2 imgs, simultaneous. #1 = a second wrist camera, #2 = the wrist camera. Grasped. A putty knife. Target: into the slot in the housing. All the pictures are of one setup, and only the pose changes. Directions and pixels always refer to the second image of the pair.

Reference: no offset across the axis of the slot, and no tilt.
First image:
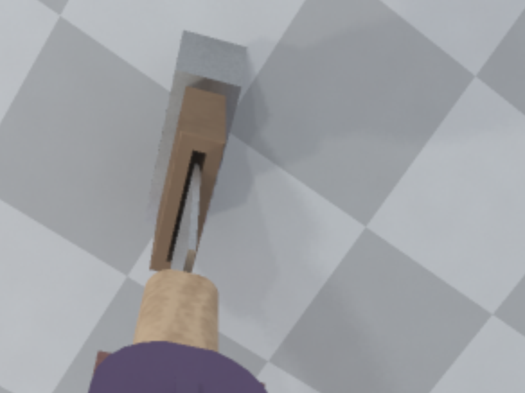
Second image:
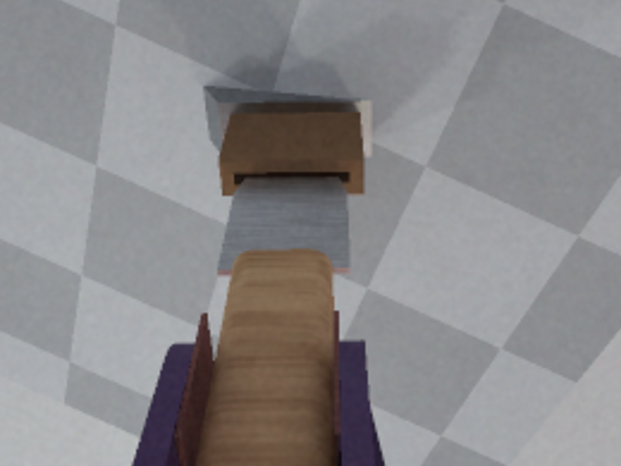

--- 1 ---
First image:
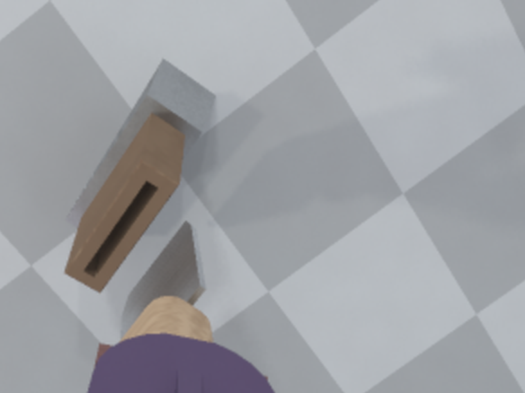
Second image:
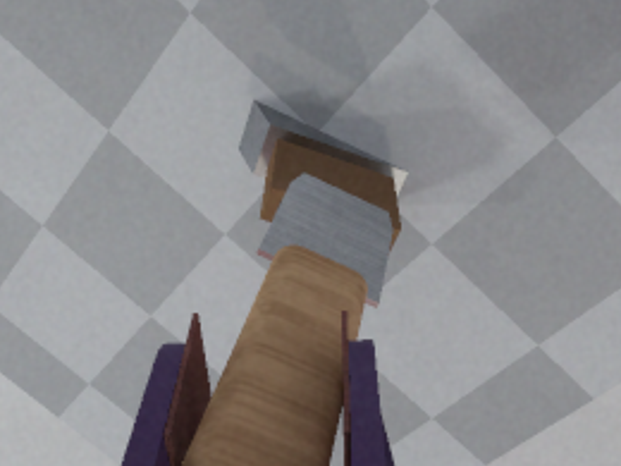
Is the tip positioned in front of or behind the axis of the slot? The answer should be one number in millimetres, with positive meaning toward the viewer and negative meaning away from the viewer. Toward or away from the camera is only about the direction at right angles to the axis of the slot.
+9
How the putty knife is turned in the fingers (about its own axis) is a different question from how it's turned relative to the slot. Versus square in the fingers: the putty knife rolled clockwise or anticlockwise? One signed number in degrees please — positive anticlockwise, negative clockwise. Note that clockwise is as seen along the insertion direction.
-24
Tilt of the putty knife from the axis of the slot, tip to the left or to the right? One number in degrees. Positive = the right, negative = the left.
+9
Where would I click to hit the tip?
(346, 193)
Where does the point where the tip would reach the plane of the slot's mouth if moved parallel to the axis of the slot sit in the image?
(346, 189)

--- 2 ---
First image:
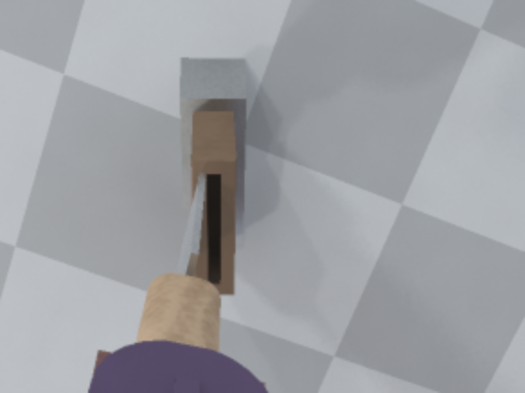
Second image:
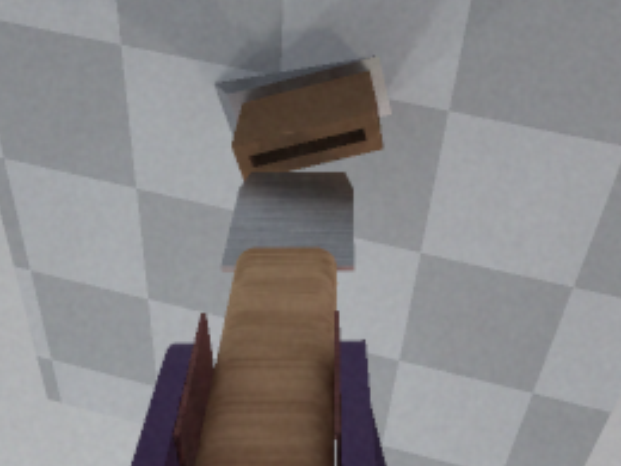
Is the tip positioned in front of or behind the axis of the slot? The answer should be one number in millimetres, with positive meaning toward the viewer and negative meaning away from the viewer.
-6
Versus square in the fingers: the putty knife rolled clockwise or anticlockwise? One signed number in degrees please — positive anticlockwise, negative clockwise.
0
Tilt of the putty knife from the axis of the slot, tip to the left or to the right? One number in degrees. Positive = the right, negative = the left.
+1
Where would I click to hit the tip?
(298, 173)
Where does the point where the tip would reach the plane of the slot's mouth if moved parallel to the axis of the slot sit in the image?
(298, 171)

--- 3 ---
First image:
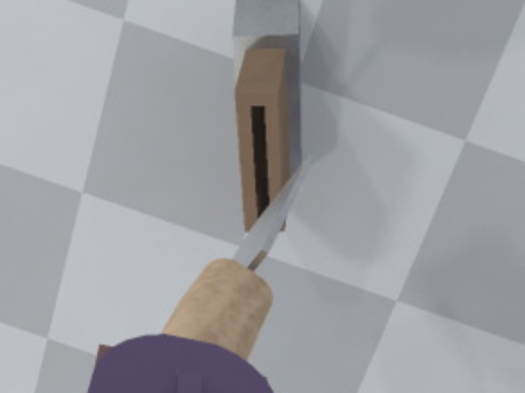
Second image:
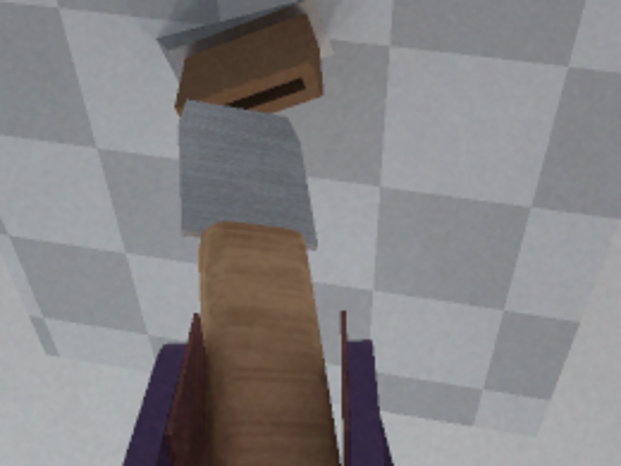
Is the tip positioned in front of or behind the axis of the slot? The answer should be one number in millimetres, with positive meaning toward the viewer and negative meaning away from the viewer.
+5
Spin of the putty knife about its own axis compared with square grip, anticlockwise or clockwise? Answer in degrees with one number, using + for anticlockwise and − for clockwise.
-18
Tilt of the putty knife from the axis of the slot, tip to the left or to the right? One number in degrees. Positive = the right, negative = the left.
-6
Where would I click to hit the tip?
(238, 109)
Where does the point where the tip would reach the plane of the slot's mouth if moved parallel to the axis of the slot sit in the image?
(240, 82)

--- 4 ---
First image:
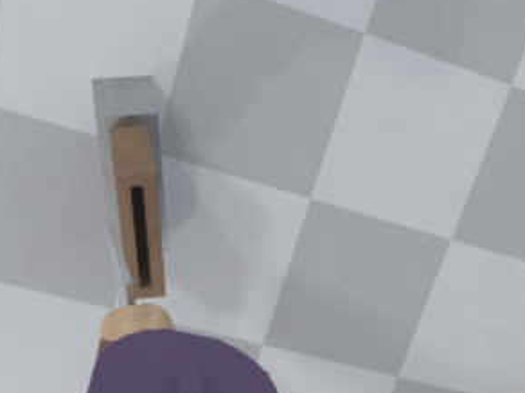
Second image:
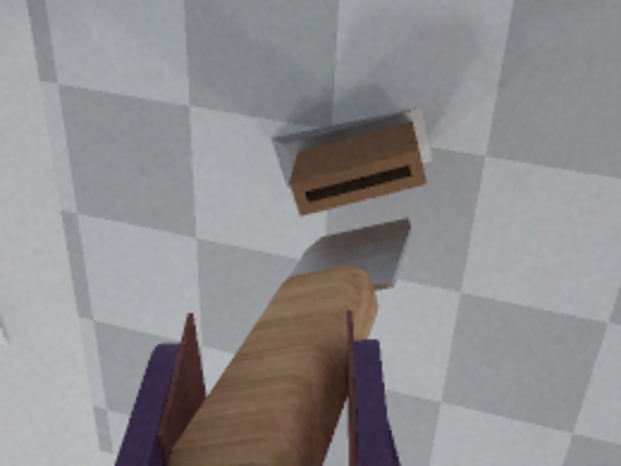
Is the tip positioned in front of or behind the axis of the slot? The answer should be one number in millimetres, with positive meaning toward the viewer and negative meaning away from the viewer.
-6
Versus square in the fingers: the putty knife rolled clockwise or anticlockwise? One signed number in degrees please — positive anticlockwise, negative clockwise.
+16
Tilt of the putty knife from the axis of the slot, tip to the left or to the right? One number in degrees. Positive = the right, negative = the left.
+10
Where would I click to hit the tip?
(364, 228)
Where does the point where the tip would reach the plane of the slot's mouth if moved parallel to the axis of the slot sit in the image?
(364, 208)

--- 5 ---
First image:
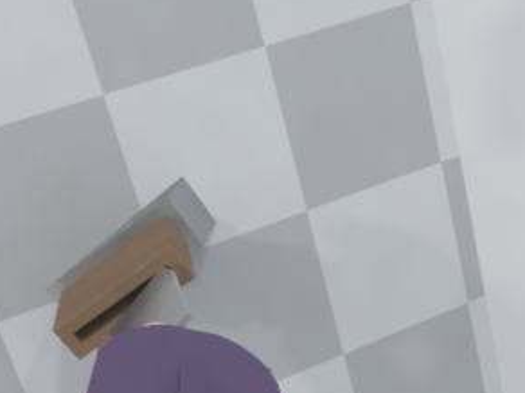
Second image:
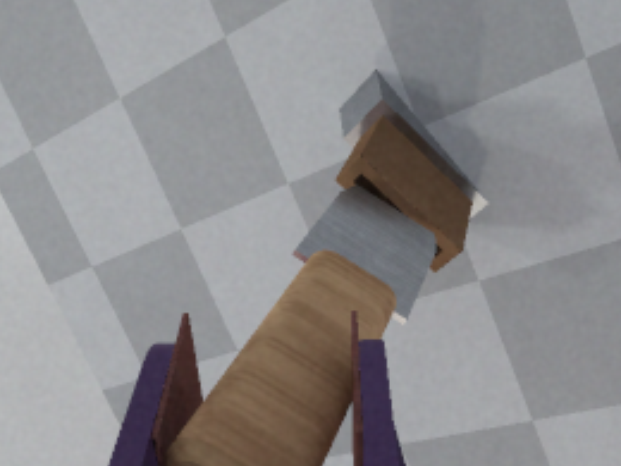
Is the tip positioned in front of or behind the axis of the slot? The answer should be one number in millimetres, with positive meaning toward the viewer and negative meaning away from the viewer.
+2
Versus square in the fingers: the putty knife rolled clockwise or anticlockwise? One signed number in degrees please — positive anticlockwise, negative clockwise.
-28
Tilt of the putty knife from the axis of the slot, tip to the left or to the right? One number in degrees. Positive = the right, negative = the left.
+4
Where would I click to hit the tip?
(395, 210)
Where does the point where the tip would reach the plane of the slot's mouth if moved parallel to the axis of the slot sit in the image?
(395, 208)
